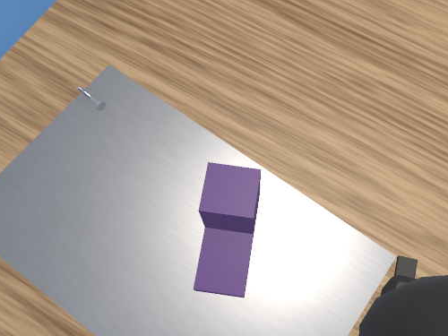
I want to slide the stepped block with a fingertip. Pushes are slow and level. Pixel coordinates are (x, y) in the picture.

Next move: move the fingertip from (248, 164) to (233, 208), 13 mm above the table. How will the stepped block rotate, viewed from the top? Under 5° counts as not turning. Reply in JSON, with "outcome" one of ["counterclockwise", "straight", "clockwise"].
{"outcome": "straight"}
